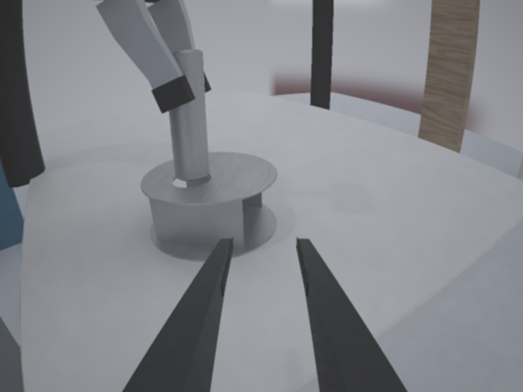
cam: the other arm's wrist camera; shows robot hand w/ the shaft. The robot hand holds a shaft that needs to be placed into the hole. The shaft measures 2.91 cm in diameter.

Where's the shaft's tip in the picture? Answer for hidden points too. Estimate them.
(192, 176)
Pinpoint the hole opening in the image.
(190, 179)
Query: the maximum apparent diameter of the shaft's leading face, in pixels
30 px
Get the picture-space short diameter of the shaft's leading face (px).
10 px
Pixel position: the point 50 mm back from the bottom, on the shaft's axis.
(187, 117)
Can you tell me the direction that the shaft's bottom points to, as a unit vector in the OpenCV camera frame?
[0.01, 0.85, 0.53]
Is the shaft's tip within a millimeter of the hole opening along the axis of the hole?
yes
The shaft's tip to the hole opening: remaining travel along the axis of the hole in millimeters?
0.7 mm
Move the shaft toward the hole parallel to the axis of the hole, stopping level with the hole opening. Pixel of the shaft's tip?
(192, 176)
